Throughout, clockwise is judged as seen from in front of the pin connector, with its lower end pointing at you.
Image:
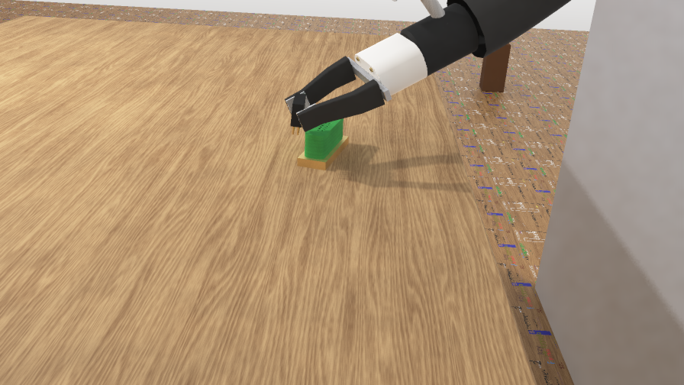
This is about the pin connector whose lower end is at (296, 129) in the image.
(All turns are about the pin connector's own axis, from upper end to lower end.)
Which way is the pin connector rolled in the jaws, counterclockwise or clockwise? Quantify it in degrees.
Counterclockwise, 24°
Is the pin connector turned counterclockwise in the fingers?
Yes
